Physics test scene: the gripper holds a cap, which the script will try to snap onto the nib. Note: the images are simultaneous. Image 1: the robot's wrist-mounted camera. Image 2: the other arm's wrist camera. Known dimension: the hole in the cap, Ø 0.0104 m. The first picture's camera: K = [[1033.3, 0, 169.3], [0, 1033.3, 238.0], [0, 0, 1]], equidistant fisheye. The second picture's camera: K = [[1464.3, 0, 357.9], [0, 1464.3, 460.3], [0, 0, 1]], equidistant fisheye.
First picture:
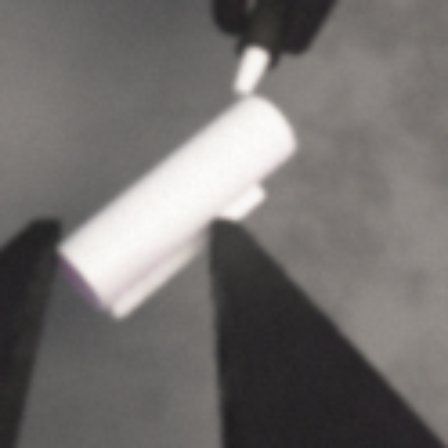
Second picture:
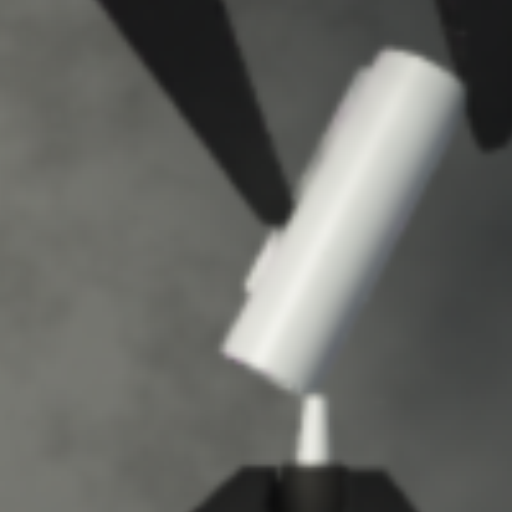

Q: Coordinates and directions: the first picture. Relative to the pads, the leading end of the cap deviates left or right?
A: right
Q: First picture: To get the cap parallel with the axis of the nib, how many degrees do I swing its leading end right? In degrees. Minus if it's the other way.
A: -26
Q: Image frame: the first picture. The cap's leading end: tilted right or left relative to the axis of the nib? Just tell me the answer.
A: right
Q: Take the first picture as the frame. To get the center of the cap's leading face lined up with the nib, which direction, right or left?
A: left
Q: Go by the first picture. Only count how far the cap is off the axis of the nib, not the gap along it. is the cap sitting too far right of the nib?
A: yes
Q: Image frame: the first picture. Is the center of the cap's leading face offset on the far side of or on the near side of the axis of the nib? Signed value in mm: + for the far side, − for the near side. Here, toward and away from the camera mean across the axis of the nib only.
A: 1.9
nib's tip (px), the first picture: (240, 92)
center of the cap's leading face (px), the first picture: (268, 125)
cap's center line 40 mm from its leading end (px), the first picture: (95, 267)
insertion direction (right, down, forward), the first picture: [0.37, -0.86, 0.35]
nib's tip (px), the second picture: (316, 398)
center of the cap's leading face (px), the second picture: (267, 377)
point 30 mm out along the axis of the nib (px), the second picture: (323, 161)
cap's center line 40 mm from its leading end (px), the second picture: (412, 100)
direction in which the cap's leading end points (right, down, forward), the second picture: [-0.46, 0.89, -0.04]
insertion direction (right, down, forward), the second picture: [-0.02, 1.00, -0.09]
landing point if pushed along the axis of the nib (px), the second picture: (266, 400)
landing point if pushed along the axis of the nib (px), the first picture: (273, 111)
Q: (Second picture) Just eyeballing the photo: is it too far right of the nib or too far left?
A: It's too far left.
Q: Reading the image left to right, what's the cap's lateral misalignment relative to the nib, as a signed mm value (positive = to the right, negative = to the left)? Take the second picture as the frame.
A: -6.2 mm
